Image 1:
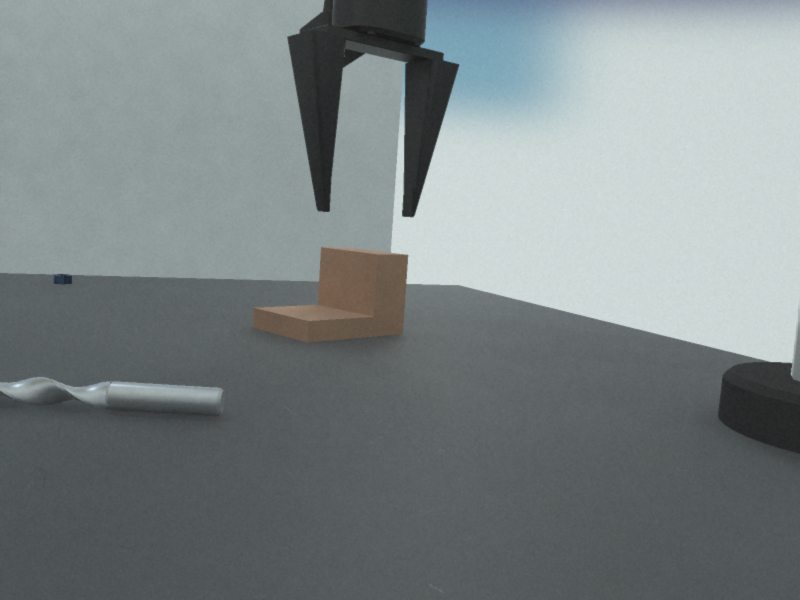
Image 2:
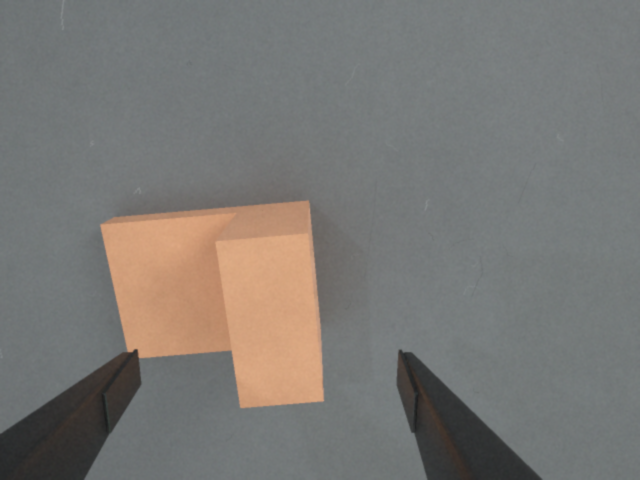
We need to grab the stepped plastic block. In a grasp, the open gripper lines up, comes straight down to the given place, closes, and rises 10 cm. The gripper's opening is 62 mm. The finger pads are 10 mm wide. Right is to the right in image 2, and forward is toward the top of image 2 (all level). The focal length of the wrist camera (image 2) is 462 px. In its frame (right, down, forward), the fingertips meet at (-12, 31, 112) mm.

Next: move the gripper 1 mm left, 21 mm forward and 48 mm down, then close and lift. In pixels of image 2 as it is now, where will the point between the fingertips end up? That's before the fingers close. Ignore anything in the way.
(278, 231)

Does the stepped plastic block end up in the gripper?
Yes.

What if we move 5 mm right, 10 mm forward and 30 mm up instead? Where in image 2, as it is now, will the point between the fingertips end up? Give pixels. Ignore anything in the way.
(283, 406)

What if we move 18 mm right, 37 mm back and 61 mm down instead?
(331, 368)
